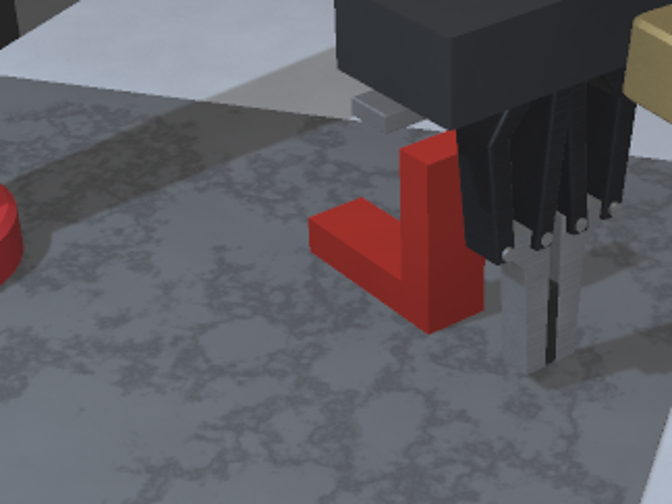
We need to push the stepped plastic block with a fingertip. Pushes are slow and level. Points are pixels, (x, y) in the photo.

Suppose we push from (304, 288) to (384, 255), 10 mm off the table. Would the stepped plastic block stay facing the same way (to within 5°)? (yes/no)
no
